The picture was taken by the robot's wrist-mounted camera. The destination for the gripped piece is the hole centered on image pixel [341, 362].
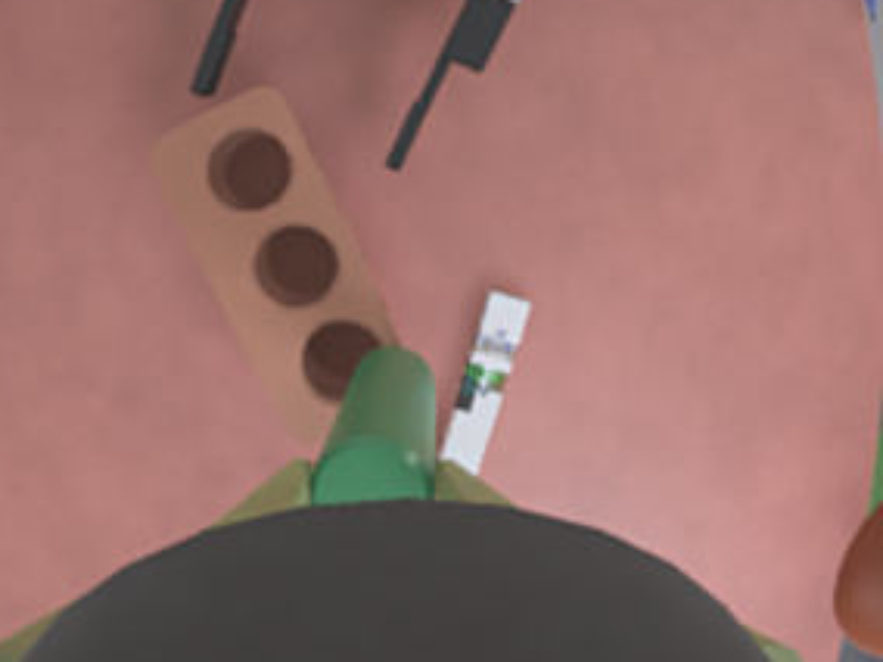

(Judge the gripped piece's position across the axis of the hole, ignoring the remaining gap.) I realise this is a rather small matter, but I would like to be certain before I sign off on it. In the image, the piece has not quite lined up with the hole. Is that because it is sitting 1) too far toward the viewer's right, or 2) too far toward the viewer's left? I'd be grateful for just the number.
1
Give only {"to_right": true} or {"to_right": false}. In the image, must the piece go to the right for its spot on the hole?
{"to_right": false}
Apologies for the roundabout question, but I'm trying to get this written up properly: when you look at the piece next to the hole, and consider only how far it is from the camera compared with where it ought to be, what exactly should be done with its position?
Move it closer to the camera
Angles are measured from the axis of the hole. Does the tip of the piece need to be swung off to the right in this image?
No.
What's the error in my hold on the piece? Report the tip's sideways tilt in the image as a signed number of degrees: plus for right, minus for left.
6°
